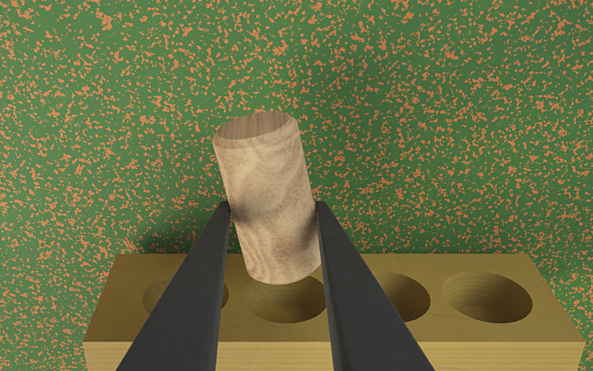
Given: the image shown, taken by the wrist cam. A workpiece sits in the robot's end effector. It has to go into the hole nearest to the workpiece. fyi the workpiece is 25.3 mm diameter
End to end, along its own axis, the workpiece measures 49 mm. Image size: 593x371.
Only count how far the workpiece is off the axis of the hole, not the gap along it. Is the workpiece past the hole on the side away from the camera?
Yes
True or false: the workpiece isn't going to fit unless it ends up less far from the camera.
True
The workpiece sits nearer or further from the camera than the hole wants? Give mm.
Further, 1 mm.
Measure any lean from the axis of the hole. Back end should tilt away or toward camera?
toward
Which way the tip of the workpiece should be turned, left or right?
It should be turned to the left.
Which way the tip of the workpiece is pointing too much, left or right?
It points too much to the right.
